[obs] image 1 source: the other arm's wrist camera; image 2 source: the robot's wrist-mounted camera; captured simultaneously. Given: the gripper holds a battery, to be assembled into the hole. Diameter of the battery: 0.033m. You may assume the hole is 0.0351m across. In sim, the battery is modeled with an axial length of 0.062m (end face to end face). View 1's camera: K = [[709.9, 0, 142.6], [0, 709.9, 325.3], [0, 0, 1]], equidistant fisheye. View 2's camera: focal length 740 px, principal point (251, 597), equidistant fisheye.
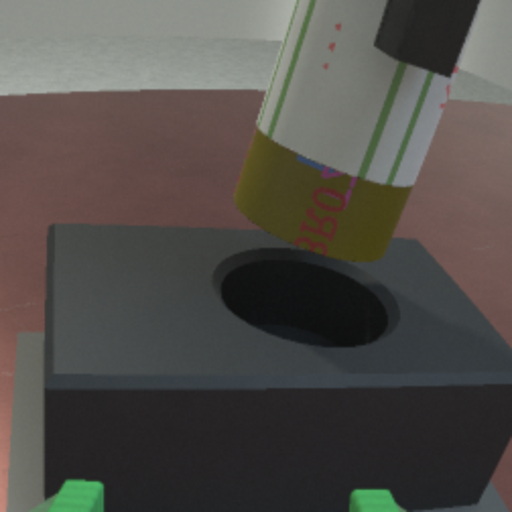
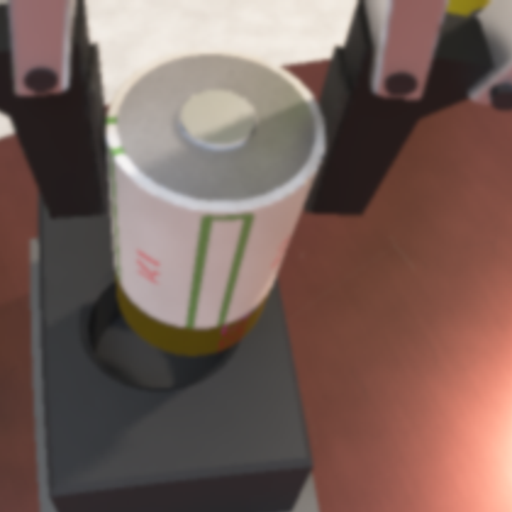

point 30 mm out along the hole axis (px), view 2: (159, 241)
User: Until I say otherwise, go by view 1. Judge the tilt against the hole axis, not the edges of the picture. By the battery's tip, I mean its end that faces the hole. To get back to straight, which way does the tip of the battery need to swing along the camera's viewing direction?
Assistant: Away from the camera
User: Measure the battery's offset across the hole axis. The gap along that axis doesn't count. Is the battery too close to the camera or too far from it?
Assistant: Too far
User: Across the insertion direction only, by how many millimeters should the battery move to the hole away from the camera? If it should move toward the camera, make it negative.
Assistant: -6.4 mm
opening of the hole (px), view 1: (307, 292)
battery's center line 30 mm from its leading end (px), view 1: (360, 84)
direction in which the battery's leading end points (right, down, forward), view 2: [-0.14, 0.03, 0.99]
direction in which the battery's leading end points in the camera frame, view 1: [-0.25, 0.83, 0.50]
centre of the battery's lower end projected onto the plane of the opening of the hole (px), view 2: (190, 317)
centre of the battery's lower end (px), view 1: (309, 223)
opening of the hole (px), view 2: (161, 319)
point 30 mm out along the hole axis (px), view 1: (337, 152)
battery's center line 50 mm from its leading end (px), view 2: (210, 161)
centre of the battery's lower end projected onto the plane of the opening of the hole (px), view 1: (298, 275)
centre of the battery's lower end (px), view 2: (191, 288)
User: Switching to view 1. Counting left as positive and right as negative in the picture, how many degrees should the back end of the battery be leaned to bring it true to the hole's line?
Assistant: 8°
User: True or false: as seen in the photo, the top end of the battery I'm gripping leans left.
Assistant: False
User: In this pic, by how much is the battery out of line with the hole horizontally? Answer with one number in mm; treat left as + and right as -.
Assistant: +2.5 mm
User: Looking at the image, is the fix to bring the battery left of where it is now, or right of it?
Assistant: The fix is to bring it right.
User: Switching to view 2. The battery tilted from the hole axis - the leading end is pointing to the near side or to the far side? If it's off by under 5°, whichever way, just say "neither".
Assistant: far side
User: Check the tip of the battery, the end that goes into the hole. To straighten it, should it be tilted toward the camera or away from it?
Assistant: Toward the camera
